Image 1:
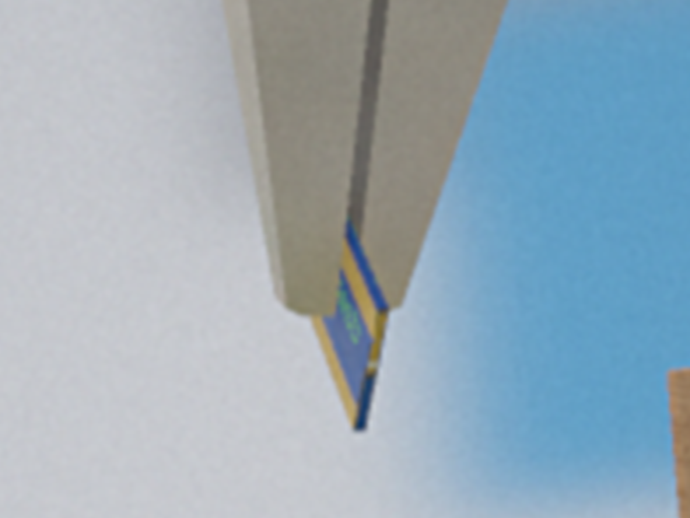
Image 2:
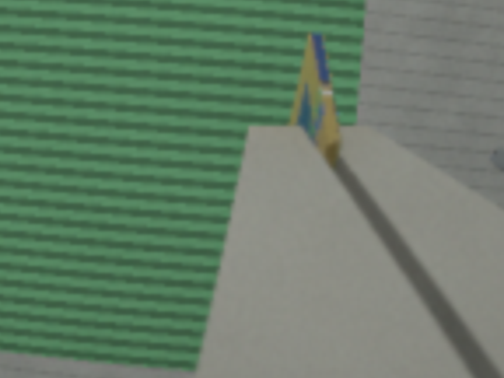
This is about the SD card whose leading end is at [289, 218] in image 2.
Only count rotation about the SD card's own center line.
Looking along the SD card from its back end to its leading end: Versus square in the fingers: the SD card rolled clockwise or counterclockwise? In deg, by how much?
Clockwise, 4 degrees
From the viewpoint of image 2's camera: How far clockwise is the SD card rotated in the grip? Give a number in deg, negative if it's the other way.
+4
